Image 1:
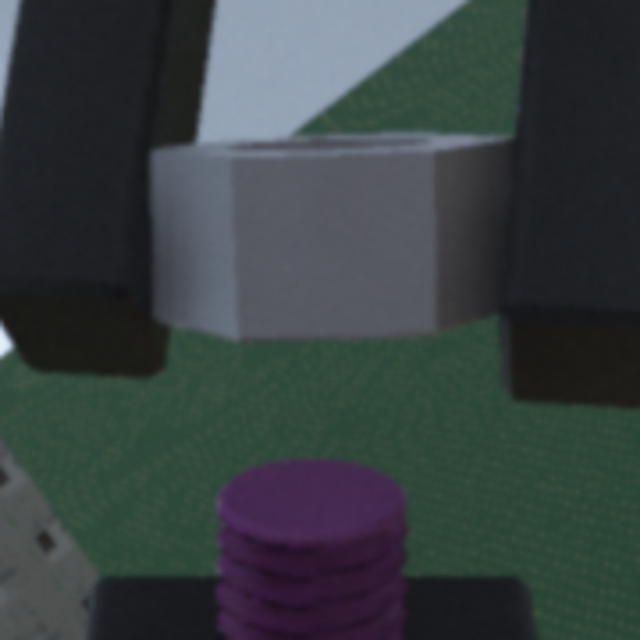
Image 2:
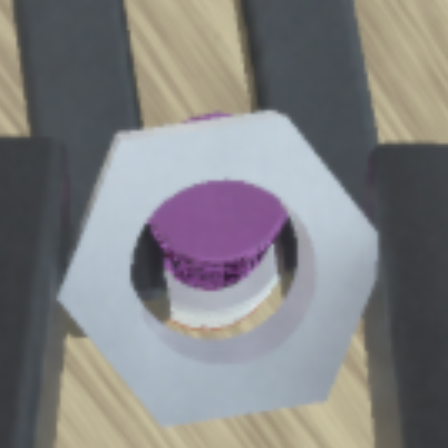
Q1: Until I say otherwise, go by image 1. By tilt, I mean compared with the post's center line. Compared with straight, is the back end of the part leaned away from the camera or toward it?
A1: Away from the camera

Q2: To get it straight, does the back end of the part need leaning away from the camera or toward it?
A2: Toward the camera

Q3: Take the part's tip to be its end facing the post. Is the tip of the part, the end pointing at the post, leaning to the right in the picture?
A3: Yes

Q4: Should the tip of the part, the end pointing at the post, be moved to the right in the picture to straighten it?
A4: No

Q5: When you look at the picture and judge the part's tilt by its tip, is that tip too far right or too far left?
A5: The tip is too far right.

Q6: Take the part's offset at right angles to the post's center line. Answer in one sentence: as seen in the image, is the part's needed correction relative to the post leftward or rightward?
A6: Its needed correction is leftward.

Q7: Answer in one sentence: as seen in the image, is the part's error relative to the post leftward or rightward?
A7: Its error is rightward.

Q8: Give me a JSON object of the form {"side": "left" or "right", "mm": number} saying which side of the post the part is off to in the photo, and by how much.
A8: {"side": "right", "mm": 1}

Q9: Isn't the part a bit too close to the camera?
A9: No

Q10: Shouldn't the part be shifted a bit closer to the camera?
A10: Yes

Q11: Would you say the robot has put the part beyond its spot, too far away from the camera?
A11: Yes
